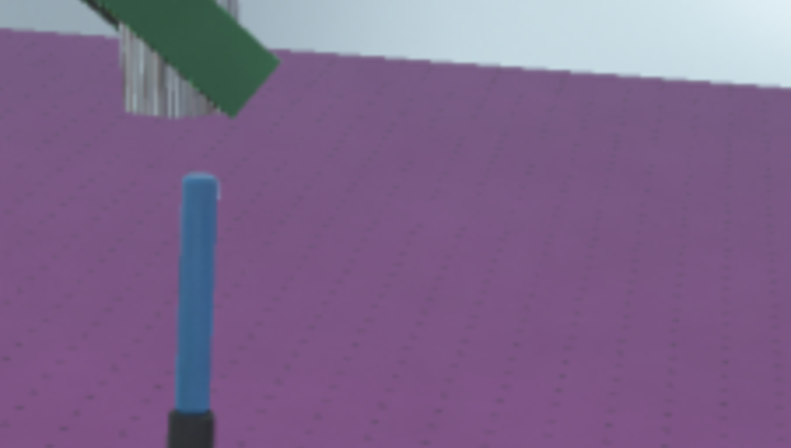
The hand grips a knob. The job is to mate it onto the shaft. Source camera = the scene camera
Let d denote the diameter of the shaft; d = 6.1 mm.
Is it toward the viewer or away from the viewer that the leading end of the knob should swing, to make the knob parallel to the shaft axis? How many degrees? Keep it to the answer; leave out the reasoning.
toward, 1.5°
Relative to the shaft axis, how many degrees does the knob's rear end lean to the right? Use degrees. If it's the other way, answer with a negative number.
-4.5
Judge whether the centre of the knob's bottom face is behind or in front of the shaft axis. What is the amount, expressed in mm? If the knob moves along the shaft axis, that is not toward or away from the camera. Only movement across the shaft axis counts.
Unclear from this view: probably between 9 mm in front and 4 mm behind. A closer look or another angle would help.
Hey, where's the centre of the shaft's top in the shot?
(200, 175)
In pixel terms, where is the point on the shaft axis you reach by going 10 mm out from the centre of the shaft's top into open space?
(202, 116)
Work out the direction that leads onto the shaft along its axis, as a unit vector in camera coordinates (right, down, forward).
[-0.06, 0.96, 0.27]
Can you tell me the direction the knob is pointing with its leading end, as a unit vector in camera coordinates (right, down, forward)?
[0.02, 0.95, 0.31]
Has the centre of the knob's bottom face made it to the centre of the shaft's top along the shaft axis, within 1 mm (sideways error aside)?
no
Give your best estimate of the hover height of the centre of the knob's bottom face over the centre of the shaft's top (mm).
12 mm
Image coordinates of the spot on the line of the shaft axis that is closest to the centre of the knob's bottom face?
(203, 104)
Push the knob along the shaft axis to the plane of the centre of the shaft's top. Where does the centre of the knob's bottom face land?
(180, 176)
